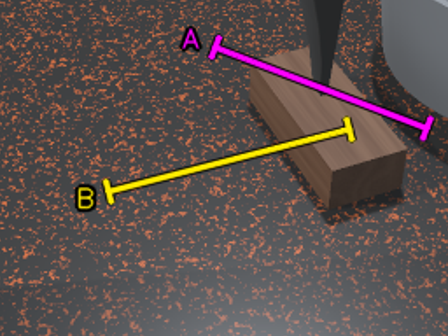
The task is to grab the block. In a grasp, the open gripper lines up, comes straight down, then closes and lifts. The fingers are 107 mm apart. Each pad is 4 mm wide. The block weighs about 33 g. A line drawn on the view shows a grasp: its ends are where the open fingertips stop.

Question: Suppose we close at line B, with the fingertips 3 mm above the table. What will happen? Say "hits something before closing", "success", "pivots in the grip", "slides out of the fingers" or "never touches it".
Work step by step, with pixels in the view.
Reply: Open fingertips: [108, 191] and [349, 129]
Way in: a finger hits the block at [354, 101].
Answer: hits something before closing
